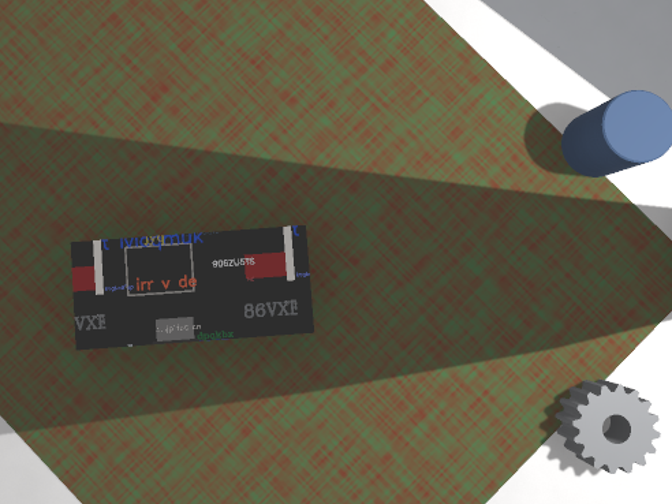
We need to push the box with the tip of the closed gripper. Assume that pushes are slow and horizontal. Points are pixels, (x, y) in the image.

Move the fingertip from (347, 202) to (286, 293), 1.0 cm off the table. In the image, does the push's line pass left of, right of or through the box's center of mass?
Right of it

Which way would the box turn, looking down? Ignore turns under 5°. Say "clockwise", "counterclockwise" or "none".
clockwise
